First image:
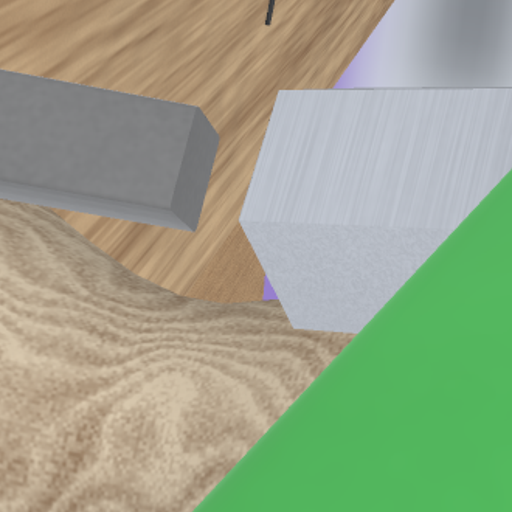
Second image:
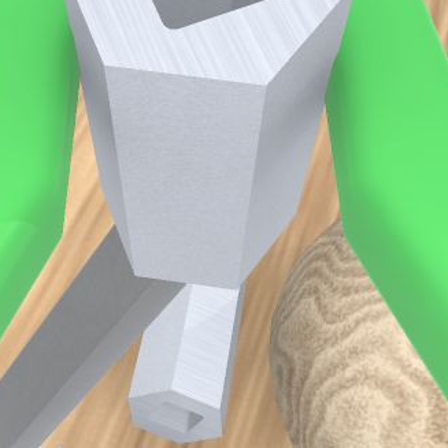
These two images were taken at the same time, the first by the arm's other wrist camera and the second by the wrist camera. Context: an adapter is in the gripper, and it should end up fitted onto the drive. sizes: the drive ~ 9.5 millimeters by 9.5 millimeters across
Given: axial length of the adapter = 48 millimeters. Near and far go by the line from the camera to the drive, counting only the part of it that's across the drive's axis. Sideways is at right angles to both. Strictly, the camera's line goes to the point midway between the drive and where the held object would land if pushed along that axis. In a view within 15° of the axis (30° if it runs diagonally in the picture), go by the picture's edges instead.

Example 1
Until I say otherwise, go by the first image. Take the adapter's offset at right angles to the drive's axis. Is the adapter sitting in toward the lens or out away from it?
in

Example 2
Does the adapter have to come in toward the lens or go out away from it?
out

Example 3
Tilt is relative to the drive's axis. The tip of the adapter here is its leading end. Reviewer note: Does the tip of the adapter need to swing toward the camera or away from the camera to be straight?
The tip needs to swing 27° toward the camera.

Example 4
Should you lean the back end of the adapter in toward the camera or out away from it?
away

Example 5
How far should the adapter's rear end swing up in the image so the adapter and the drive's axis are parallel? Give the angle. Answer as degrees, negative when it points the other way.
-7

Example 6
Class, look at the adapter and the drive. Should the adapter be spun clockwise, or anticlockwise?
anticlockwise

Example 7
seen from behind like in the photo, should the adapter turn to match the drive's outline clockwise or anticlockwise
anticlockwise

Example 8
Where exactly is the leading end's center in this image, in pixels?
[326, 203]

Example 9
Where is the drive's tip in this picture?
[196, 171]

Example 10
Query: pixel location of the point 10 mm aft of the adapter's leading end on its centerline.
[423, 206]

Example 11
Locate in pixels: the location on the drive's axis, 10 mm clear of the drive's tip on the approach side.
[310, 191]

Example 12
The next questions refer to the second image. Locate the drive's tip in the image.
[161, 242]

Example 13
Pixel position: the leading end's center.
[197, 202]

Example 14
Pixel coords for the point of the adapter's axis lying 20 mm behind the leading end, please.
[199, 126]

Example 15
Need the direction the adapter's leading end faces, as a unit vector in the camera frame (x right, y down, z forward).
[0.00, 0.50, 0.87]

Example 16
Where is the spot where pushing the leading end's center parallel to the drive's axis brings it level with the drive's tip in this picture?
[157, 251]

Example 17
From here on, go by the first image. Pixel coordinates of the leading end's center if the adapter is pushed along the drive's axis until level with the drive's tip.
[190, 178]
